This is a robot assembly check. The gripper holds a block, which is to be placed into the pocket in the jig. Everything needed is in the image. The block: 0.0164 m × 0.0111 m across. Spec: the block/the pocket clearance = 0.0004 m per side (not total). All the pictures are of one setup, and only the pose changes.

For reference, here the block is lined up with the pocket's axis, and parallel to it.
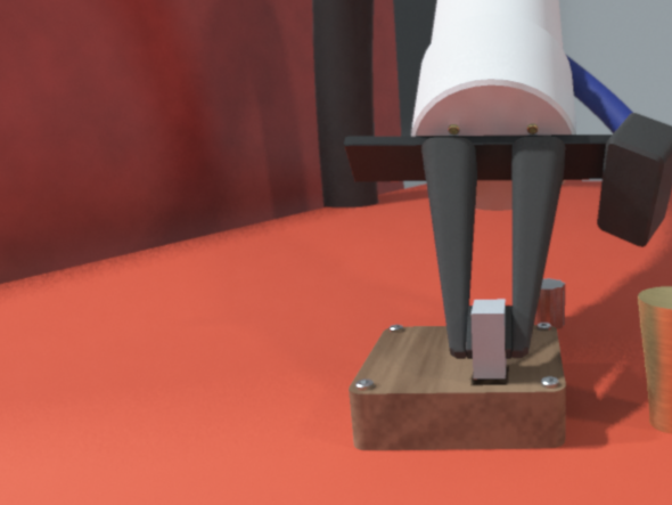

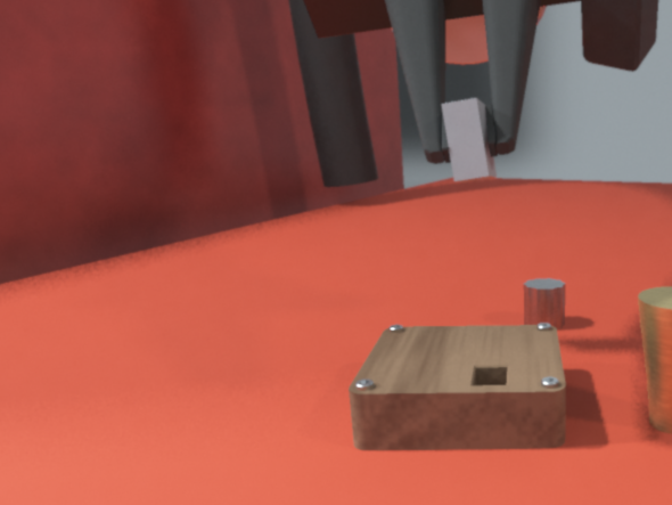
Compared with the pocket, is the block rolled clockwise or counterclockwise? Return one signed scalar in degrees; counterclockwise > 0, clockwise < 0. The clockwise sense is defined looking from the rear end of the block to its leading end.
-6
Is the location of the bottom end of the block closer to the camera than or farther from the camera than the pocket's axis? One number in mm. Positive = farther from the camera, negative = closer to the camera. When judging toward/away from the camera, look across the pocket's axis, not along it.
-4.2
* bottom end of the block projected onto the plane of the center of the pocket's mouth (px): (482, 379)

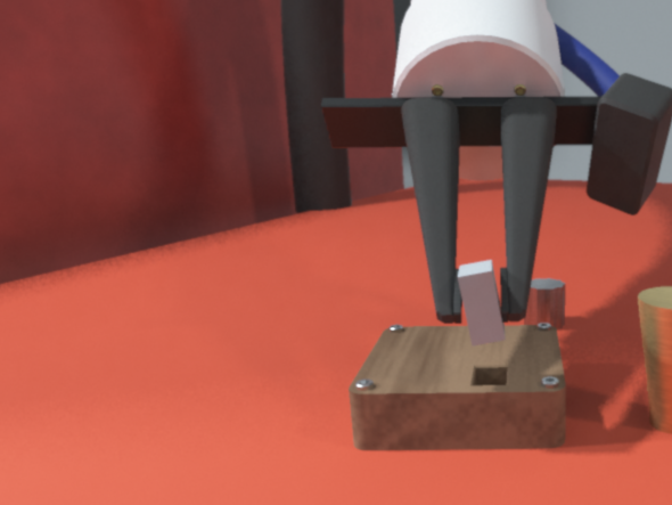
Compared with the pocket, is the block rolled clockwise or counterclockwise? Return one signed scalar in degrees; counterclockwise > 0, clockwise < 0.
+3
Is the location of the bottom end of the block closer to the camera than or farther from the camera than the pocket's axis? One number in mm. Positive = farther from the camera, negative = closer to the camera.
-8.5
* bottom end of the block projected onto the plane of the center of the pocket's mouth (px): (490, 384)

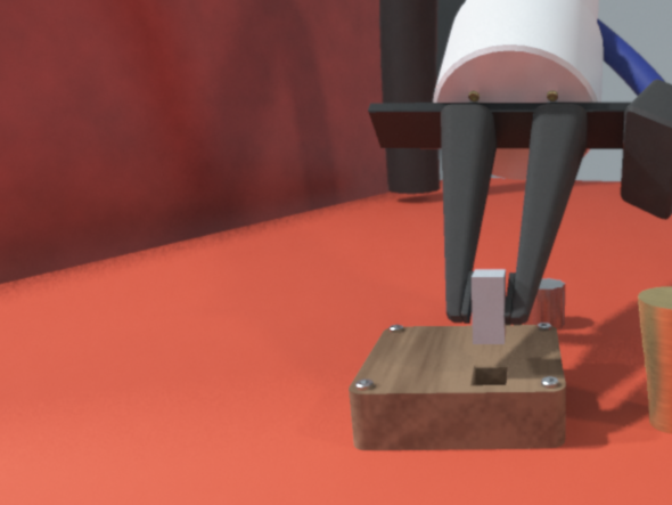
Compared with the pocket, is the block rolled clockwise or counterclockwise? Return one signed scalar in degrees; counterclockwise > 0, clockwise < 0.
-1
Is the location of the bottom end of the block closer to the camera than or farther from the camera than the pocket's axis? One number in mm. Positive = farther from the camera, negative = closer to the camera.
+4.5
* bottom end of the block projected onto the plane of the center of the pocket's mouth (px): (490, 370)

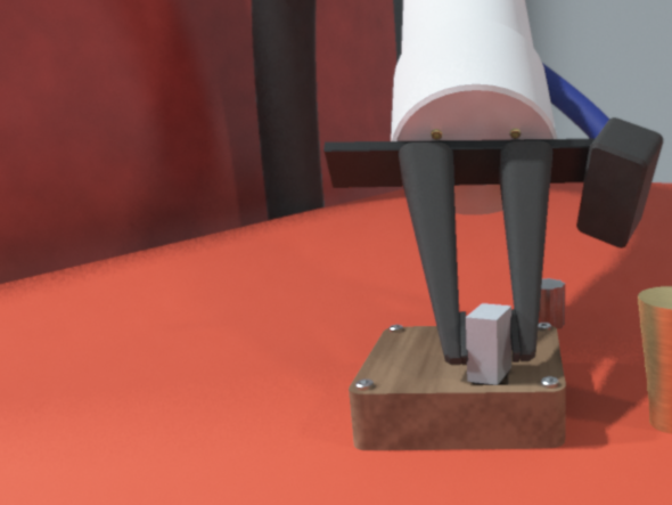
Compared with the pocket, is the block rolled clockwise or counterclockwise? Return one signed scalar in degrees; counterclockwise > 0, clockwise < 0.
-17
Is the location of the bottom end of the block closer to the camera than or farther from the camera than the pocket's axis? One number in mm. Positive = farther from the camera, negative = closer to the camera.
+0.1
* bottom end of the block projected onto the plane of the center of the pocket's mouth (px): (490, 374)

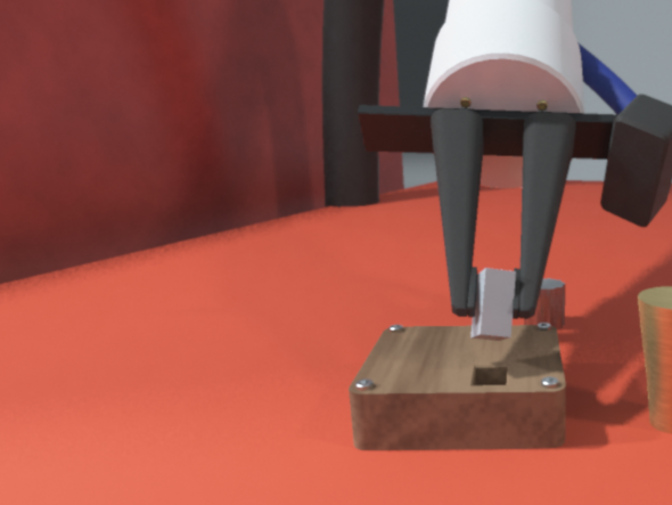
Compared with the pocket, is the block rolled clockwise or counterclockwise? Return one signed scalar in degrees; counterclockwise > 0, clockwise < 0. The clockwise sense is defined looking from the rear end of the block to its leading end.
+15
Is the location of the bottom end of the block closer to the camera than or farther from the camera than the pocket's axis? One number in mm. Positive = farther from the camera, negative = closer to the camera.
+4.9
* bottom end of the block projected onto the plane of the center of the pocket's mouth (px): (491, 369)

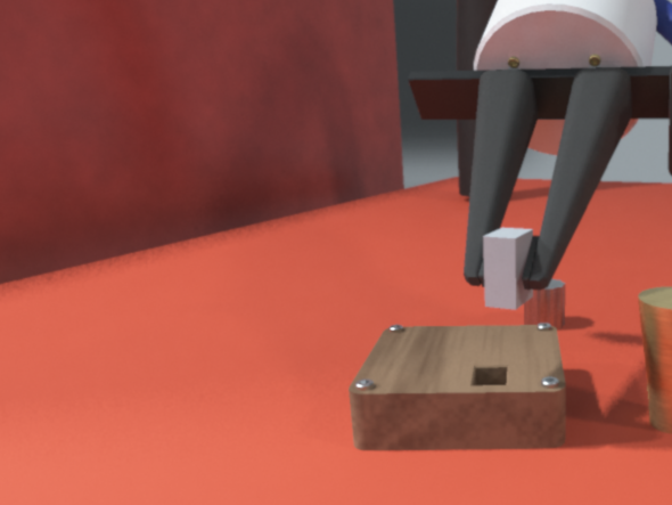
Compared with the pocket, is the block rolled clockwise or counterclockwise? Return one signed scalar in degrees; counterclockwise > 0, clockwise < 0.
-21
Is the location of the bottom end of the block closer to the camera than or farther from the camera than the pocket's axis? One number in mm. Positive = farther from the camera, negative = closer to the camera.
-5.0
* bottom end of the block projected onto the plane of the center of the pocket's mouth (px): (510, 379)

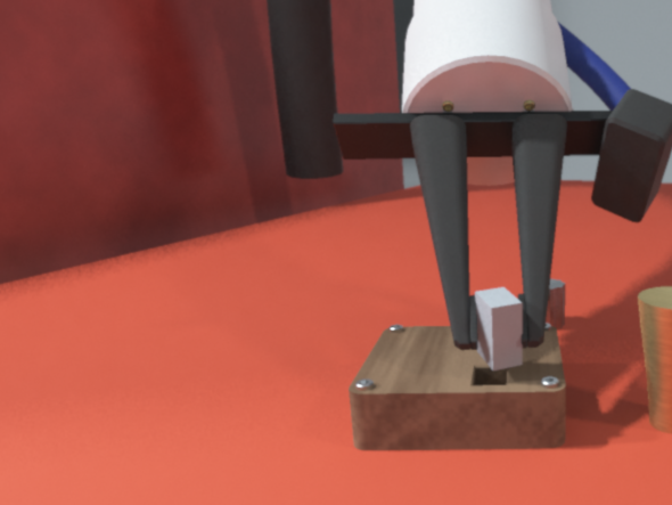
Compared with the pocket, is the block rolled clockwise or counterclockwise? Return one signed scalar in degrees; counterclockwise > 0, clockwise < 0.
+23
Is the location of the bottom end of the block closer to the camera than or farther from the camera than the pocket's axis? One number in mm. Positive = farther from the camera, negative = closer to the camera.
+2.2
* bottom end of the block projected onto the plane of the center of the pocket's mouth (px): (499, 372)
